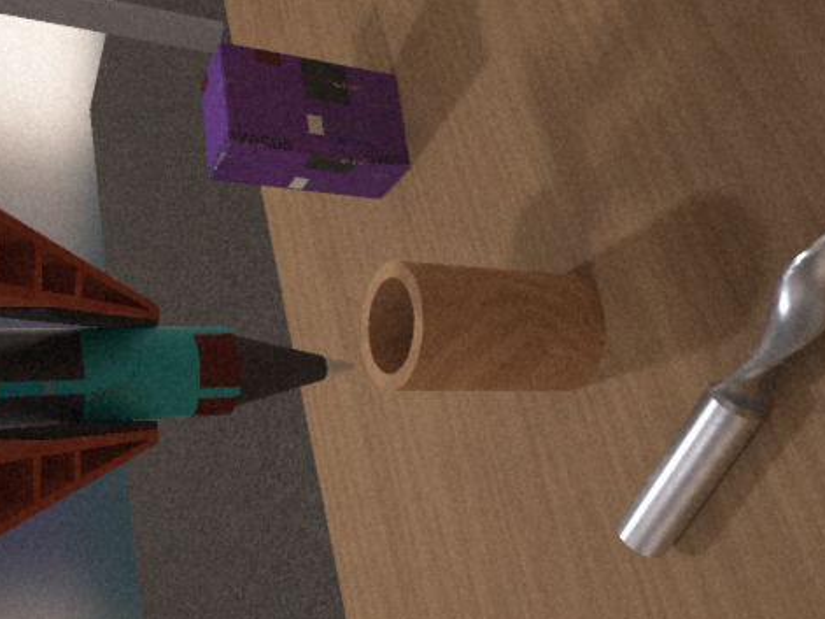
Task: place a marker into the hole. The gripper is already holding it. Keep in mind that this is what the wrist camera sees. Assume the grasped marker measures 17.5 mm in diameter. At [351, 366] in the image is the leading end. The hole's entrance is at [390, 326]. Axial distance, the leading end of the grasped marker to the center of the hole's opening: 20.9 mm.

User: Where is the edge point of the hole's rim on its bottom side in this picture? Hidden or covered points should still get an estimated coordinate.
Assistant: [388, 374]

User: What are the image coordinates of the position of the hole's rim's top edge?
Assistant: [391, 277]

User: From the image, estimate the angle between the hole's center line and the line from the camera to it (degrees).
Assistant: 61.8°

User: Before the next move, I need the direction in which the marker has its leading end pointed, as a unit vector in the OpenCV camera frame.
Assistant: [0.88, -0.04, 0.48]

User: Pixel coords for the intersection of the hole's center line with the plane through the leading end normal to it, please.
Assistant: [311, 322]

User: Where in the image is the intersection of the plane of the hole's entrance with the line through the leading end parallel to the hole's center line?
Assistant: [435, 368]

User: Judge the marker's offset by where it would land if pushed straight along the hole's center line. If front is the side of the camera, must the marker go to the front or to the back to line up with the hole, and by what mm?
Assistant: To the back, 22.2 mm.

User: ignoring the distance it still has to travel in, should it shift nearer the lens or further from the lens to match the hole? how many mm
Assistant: further from the lens, 22.2 mm

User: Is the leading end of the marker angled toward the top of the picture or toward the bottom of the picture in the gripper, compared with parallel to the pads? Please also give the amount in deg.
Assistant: up, 2.5°

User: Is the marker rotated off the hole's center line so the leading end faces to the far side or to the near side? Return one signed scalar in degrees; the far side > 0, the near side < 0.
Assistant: 1.2

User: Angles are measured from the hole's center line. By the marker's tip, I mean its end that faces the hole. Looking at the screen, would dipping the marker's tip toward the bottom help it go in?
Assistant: Yes

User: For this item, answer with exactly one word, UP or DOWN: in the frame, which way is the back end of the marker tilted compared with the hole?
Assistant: DOWN

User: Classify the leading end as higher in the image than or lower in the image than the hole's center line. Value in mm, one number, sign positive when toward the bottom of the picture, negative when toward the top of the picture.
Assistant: 9.6

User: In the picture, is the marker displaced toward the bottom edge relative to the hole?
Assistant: Yes
